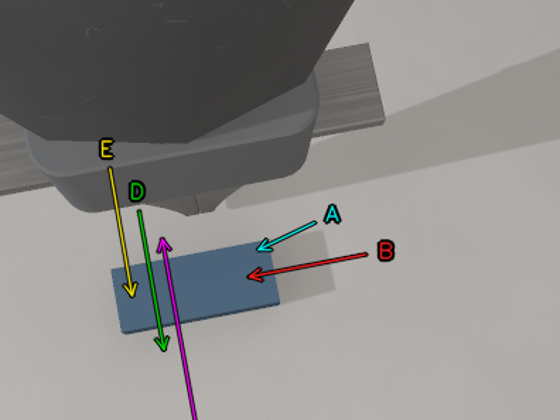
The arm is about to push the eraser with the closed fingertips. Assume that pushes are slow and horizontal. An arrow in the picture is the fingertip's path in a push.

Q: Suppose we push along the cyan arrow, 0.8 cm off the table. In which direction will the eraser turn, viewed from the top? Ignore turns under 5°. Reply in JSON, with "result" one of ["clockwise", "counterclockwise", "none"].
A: {"result": "none"}
